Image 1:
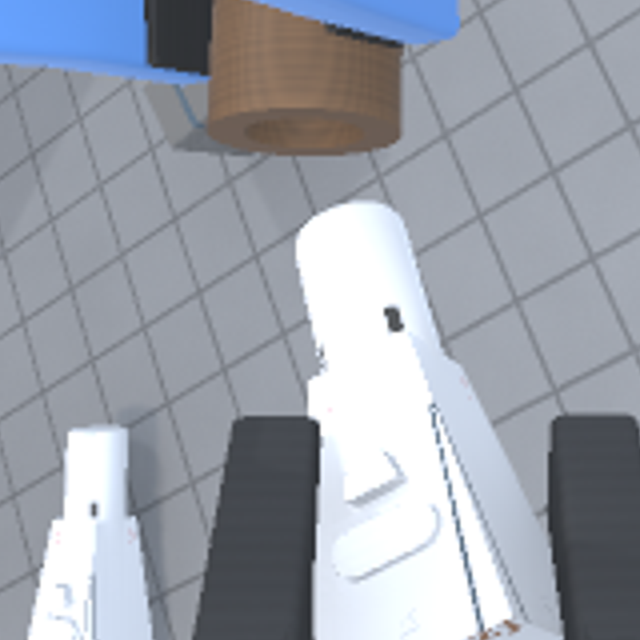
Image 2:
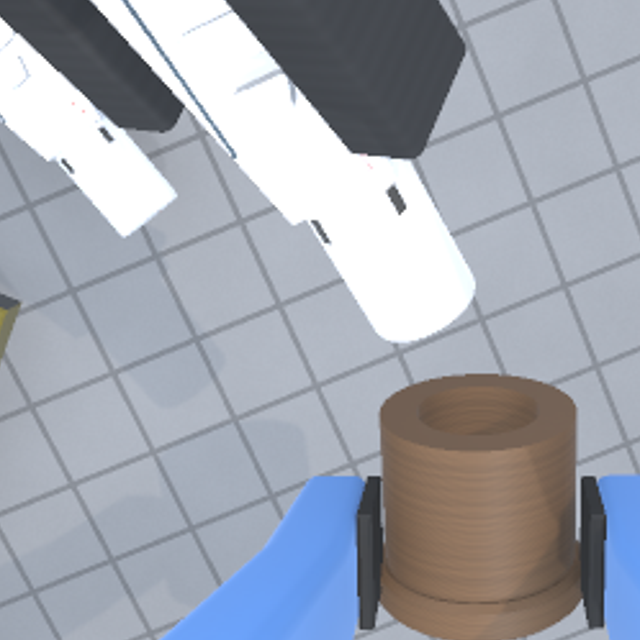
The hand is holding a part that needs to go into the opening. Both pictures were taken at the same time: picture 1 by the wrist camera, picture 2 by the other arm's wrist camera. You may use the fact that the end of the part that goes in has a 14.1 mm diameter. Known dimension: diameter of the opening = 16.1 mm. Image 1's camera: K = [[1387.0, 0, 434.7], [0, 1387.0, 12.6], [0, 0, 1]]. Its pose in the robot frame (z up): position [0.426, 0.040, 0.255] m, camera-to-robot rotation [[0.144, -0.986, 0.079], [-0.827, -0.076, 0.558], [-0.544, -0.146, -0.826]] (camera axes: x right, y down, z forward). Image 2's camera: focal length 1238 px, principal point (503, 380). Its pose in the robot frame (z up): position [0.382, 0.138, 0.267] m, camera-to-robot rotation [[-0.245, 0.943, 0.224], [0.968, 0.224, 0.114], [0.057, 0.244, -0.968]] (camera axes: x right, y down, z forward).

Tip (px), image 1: (348, 234)
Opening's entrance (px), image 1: (304, 133)
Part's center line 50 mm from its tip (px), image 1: (453, 631)
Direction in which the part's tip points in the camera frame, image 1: [-0.26, -0.71, 0.66]
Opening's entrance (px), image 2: (478, 409)
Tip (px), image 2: (427, 307)
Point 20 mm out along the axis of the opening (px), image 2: (475, 261)
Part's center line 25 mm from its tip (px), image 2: (329, 141)
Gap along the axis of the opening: 14 mm
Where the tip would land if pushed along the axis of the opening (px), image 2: (430, 406)
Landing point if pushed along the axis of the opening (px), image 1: (350, 130)
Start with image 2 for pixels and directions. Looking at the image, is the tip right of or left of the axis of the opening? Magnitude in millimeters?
Left, 6 mm
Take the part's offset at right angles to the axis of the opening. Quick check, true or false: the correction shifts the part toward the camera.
True
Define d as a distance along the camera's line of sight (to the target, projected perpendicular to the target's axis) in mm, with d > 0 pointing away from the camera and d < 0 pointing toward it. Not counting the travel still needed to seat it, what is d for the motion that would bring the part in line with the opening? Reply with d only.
-2
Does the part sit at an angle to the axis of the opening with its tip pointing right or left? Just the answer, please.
Right
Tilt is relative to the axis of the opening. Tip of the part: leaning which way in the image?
Right
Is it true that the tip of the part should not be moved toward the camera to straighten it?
No
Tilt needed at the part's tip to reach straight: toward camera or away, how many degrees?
Toward, 12°
